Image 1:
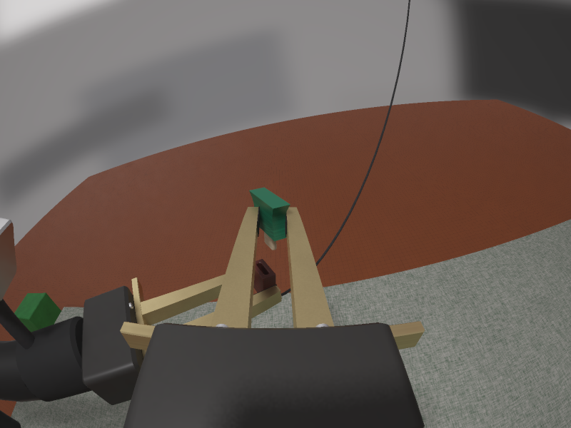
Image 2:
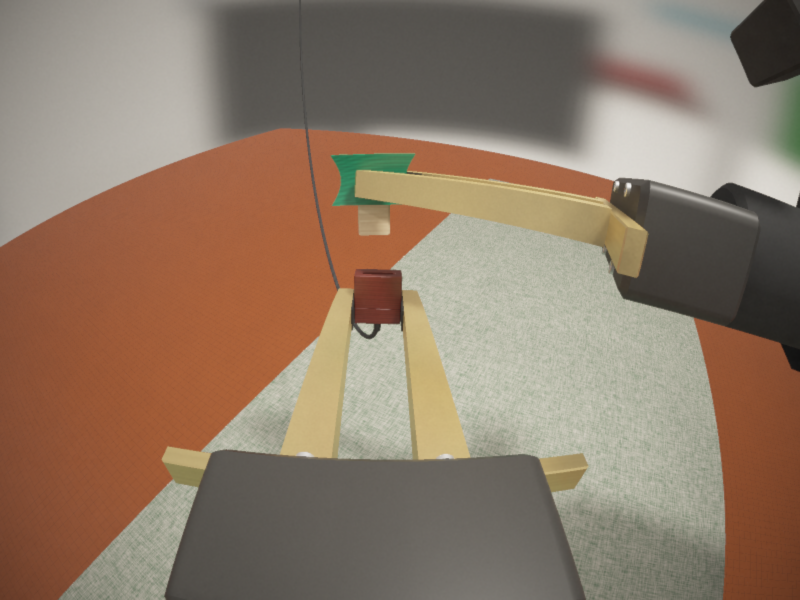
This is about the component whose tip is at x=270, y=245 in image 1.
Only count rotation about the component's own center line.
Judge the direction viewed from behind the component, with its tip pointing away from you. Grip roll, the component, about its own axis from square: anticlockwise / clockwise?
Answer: anticlockwise
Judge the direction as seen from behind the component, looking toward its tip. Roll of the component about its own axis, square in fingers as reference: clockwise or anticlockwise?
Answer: anticlockwise
